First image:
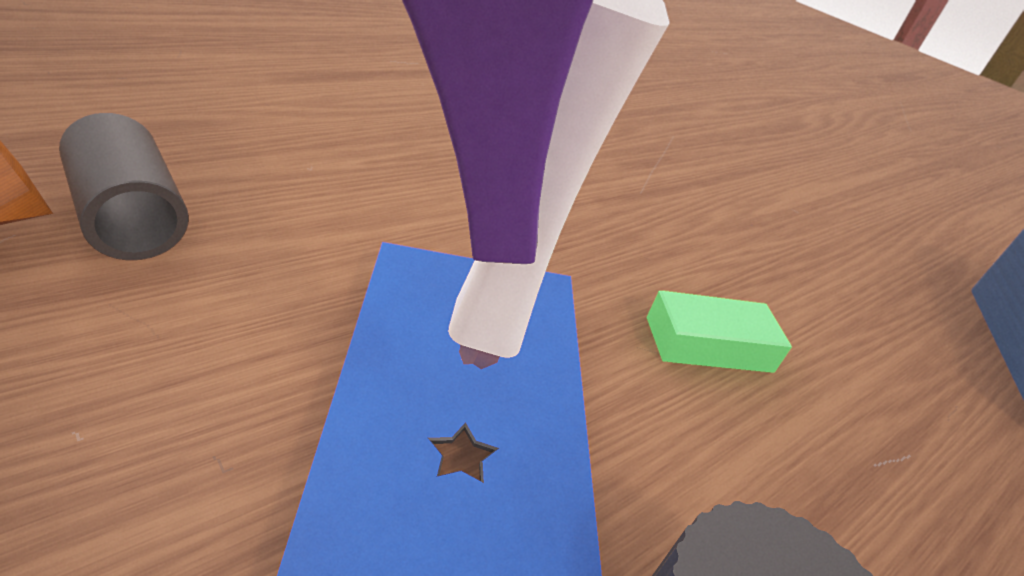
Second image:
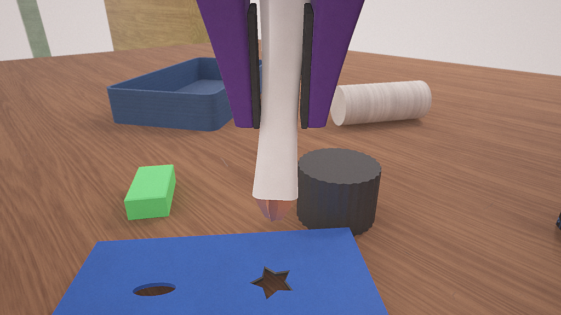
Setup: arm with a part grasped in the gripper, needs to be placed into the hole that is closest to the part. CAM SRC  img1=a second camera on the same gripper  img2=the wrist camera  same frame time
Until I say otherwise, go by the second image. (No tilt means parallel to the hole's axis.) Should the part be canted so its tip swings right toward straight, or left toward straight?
Right

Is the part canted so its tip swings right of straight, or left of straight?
Left

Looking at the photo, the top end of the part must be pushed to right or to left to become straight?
left

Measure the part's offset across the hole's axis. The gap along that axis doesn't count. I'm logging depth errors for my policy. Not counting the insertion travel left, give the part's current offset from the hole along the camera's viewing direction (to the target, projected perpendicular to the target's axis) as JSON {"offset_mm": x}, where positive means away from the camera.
{"offset_mm": -2}

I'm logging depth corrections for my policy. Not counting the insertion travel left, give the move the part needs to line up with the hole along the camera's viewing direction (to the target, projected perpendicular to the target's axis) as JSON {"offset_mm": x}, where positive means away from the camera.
{"offset_mm": 2}

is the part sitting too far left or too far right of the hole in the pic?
too far right

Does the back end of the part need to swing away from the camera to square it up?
No

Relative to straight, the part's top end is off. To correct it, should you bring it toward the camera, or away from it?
toward

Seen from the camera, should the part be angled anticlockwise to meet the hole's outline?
Yes

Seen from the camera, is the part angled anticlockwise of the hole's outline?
No
